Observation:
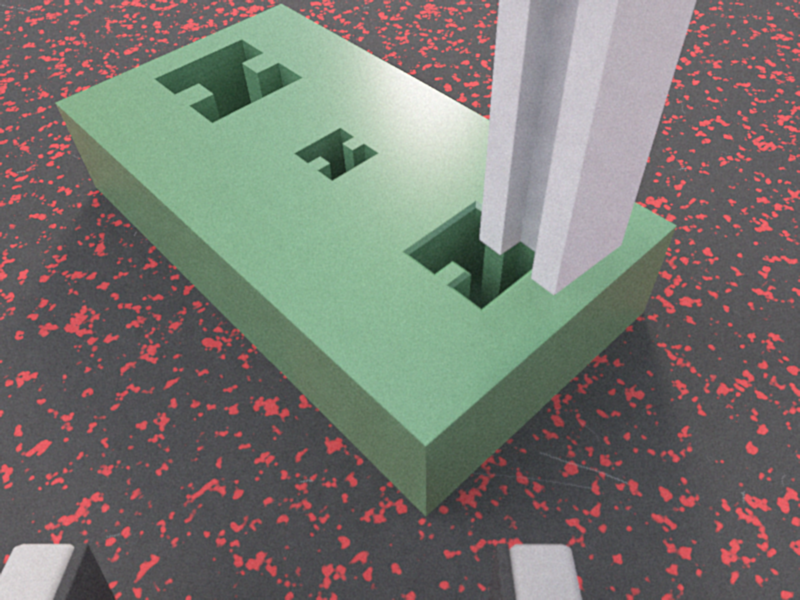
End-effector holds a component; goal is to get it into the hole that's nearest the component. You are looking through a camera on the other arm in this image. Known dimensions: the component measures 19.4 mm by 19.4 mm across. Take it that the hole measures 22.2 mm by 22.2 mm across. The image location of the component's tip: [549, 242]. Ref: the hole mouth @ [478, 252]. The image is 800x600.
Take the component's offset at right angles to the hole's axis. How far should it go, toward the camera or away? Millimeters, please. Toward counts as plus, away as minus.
-7.5 mm

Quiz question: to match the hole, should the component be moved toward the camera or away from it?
Away from it

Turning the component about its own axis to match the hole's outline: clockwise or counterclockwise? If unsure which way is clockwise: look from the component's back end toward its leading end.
counterclockwise

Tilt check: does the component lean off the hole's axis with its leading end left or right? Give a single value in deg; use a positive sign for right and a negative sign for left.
0

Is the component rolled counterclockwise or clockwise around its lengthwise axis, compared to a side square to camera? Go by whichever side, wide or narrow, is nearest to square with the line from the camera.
clockwise
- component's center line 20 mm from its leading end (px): [565, 160]
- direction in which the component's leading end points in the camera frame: [0.03, 0.64, 0.76]
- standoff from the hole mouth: 13.0 mm
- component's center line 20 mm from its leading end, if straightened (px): [565, 160]
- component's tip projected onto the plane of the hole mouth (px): [541, 285]
